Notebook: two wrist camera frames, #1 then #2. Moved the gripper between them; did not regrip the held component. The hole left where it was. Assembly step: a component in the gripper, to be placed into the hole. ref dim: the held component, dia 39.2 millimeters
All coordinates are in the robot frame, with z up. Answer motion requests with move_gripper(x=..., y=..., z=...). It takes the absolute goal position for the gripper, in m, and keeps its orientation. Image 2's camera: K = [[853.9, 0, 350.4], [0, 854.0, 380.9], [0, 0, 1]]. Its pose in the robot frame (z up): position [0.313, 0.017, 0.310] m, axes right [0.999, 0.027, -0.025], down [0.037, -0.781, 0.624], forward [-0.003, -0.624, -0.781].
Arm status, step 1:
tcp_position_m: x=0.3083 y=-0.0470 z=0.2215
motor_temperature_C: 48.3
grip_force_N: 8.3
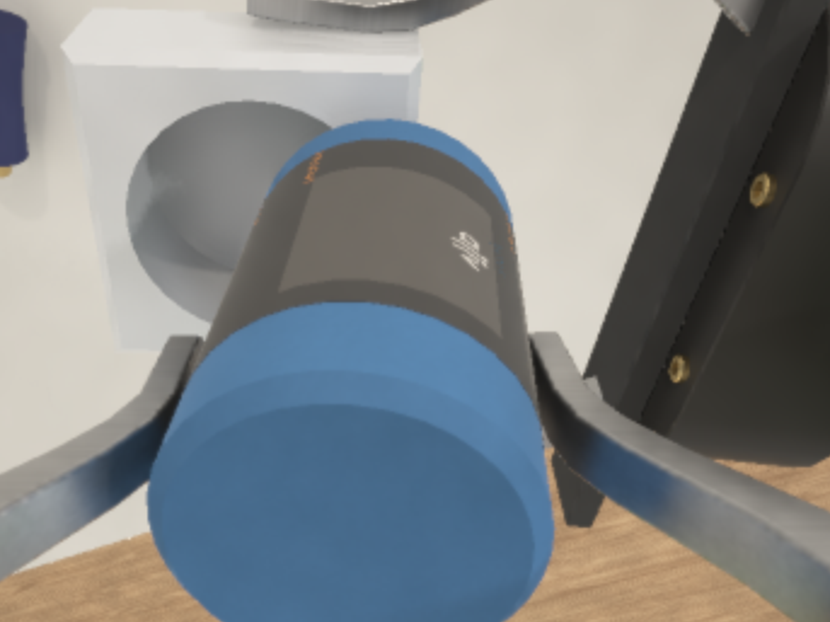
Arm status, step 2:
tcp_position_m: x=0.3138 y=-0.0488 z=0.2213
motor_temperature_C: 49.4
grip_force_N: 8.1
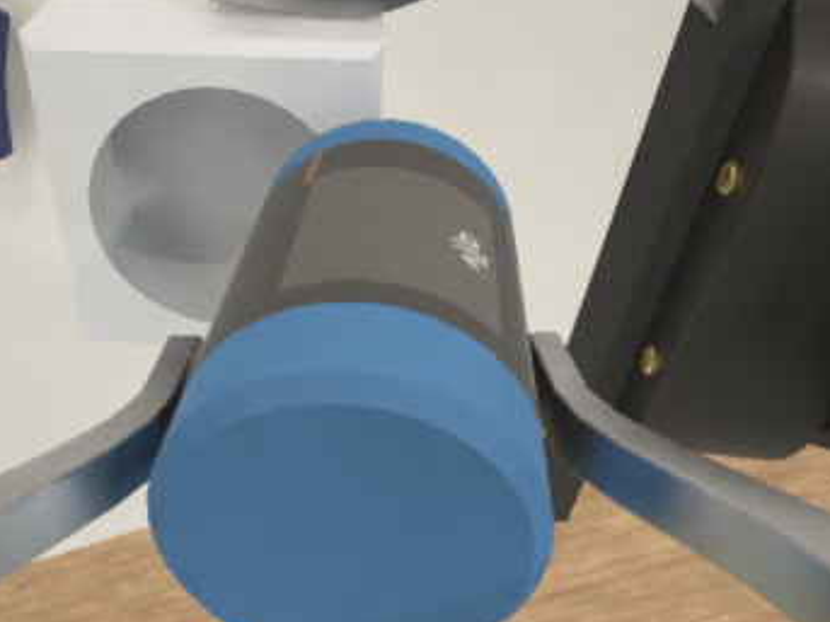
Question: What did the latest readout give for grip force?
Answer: 8.1 N
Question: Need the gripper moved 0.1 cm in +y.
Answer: move_gripper(x=0.3138, y=-0.0478, z=0.2213)
